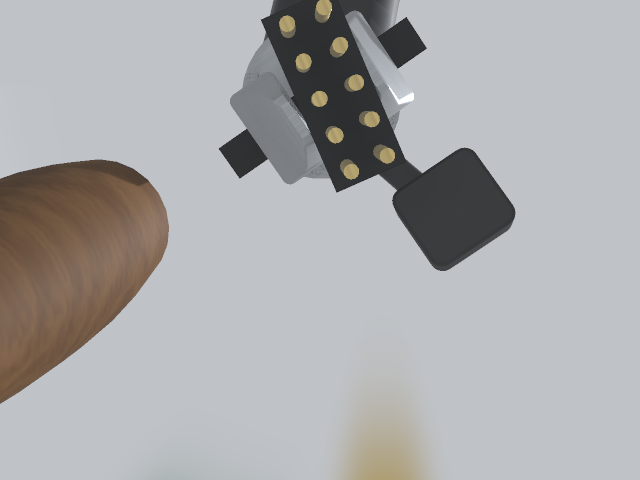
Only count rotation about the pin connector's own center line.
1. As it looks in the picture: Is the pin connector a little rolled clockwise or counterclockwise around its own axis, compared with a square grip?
clockwise
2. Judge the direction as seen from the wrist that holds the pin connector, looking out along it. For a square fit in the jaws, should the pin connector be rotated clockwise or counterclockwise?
clockwise
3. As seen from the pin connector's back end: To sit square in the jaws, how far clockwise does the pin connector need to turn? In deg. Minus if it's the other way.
11
